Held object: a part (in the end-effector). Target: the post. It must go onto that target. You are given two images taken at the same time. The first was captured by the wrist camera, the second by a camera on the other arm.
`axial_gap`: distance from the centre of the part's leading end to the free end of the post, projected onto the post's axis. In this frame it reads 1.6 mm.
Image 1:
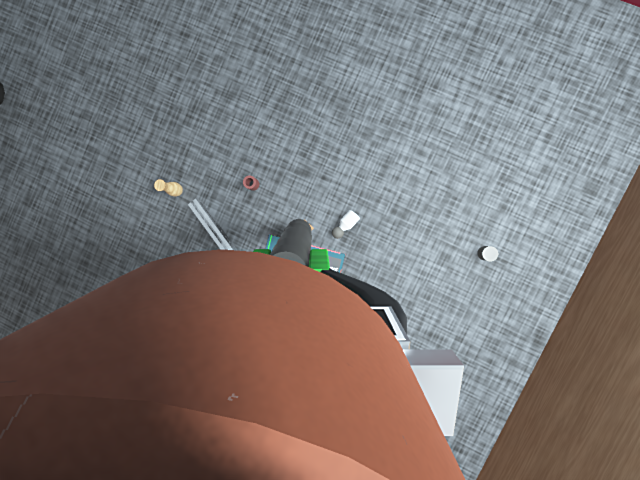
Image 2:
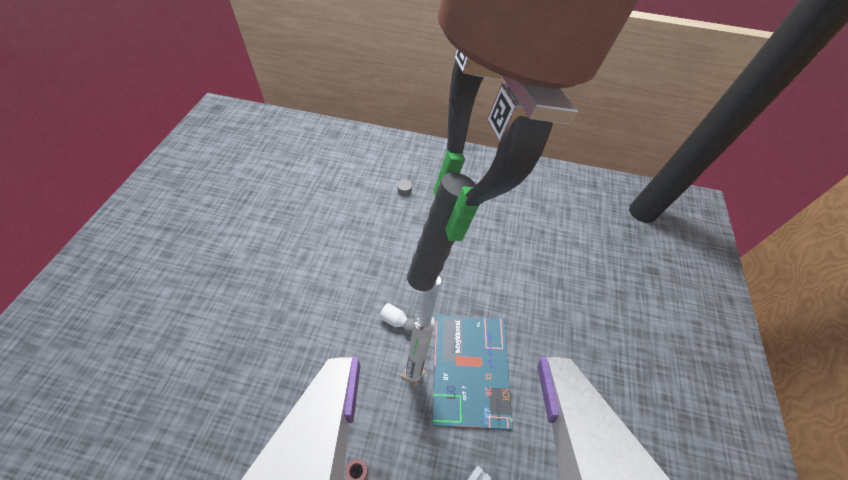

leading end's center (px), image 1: [298, 231]
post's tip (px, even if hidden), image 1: [297, 242]
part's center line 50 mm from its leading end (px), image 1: [293, 248]
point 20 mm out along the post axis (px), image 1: [296, 245]
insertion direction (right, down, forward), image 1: [-0.01, -0.10, 0.99]
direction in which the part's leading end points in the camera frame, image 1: [0.00, -0.24, 0.97]
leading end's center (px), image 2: [421, 279]
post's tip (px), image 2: [433, 280]
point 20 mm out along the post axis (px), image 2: [436, 263]
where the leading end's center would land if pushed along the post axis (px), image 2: [420, 280]
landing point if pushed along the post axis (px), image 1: [298, 231]
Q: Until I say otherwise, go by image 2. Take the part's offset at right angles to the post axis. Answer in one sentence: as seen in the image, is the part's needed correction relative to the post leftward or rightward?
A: Its needed correction is rightward.
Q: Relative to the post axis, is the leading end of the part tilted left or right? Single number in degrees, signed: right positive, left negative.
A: -8
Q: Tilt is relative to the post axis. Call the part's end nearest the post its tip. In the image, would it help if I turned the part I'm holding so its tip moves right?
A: Yes
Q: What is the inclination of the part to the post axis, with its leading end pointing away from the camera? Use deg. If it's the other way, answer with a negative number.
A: -2
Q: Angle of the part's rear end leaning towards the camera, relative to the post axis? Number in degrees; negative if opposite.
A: -2
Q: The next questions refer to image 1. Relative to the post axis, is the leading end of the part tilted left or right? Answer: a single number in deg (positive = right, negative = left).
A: 1
